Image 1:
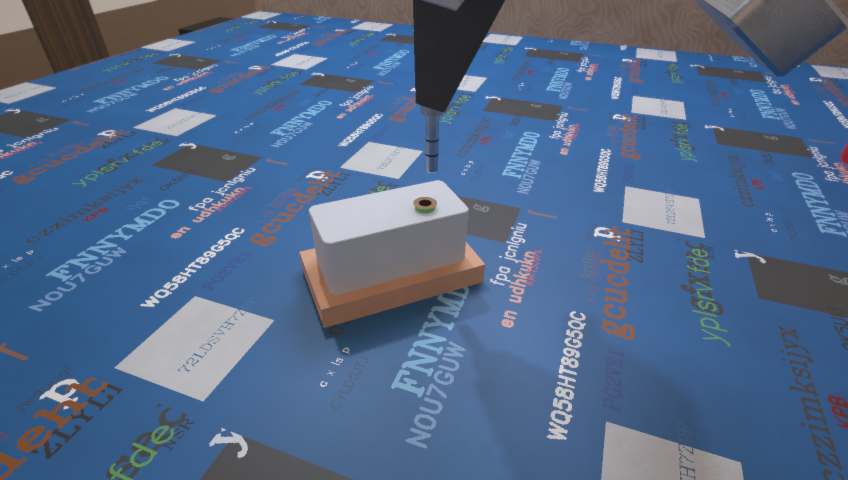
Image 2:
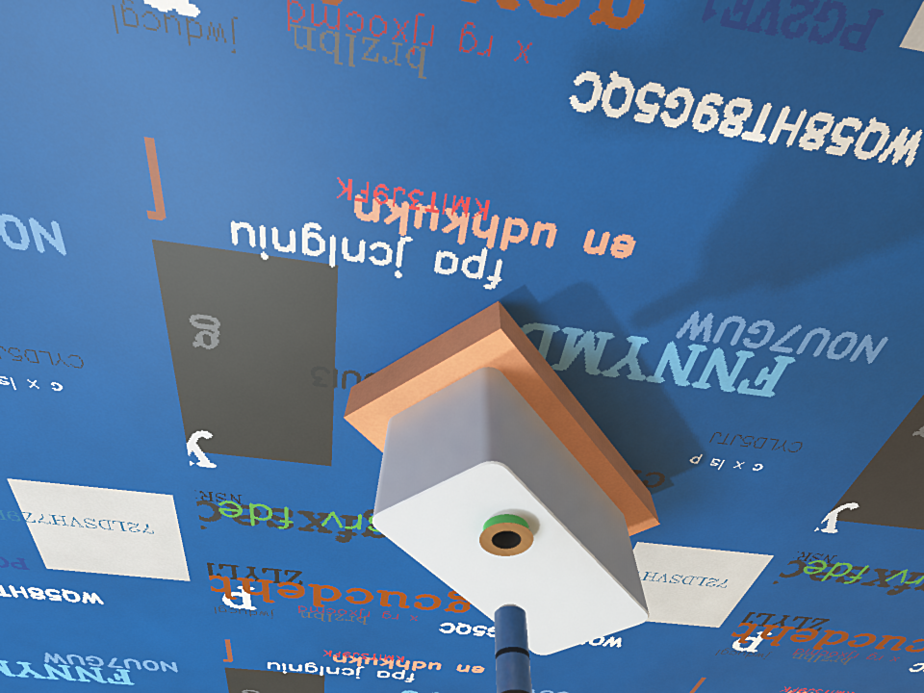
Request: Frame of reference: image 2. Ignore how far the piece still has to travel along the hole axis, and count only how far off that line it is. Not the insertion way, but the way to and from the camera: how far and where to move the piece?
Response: 2.9 mm farther from the camera
